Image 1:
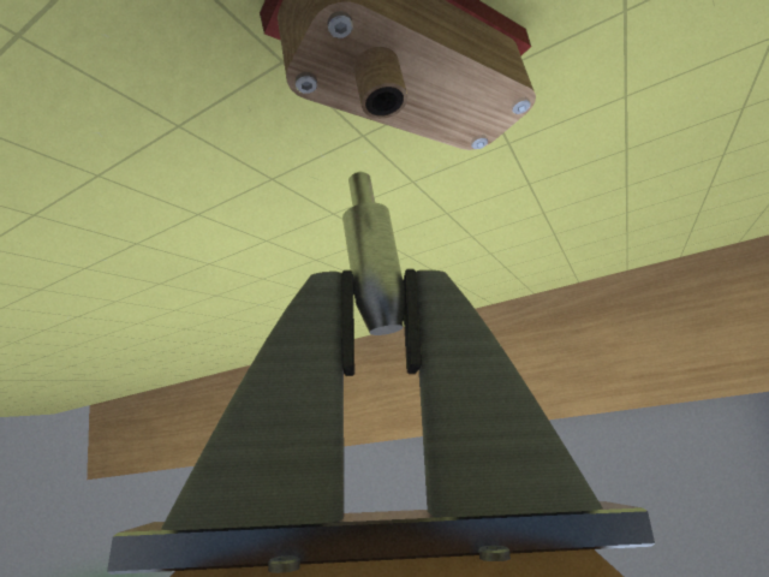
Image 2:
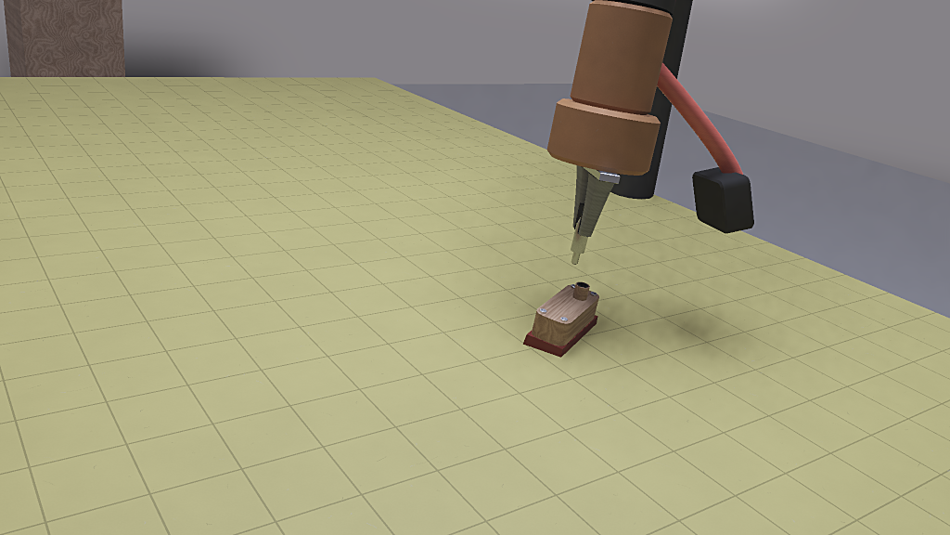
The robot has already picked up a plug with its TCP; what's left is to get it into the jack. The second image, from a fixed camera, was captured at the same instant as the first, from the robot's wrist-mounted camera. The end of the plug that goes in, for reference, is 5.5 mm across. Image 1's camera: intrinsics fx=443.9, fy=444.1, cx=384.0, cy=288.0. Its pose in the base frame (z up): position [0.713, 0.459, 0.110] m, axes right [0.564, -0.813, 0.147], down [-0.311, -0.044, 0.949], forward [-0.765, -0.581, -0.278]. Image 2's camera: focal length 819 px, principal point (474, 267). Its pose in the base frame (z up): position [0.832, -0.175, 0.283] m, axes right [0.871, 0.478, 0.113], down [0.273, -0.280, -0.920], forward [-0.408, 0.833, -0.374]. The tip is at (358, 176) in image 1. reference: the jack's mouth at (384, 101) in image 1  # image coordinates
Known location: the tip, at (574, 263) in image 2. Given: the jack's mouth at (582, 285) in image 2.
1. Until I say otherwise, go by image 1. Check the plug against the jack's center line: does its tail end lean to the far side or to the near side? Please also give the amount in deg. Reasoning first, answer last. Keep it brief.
Tip at (358, 176)
30 mm back along its center line: (379, 290)
If it were straight, that would be at (381, 290)
The difference has a component of 0.5 px to the near side
At about 1.51 px/mm, that's 0.5 / 1.51 = 0.3 mm
Its tail end leans asin(0.3 / 30) = 1° that way, so its tip points to the far side
=> 1 deg to the near side

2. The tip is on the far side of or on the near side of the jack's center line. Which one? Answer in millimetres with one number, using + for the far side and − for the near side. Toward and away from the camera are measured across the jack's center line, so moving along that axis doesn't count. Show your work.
Image 1: tip at (358, 176), jack at (384, 101)
Image 2: tip at (574, 263), jack at (582, 285)
Let g be the gap along the axis, d the offset away from image 1's camera, and s the offset to the right in image 1
s ≈ -9.8 mm
In image 1 it looks 14.6 mm out along the axis: 0.75 g + 0.66 d + 0.04 s = 14.6
In image 2 it looks 14.8 mm out along the axis: 0.92 g - 0.16 d - 0.36 s = 14.8
Solving: g = 13.5 mm, d = 7.3 mm
=> 7.3

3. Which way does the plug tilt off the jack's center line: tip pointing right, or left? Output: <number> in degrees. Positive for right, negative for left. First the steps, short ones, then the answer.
Tip at (358, 176)
30 mm back along its center line: (379, 290)
If it were straight, that would be at (381, 290)
The difference has a component of 2.5 px left
At about 4.51 px/mm, that's 2.5 / 4.51 = 0.6 mm
Its tail end leans asin(0.6 / 30) = 1° that way, so its tip points right
=> 1
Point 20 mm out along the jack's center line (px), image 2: (588, 262)
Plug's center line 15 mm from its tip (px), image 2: (578, 246)
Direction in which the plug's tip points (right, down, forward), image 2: [-0.18, 0.91, 0.38]
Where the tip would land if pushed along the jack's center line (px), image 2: (570, 278)
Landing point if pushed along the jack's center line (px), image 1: (350, 131)
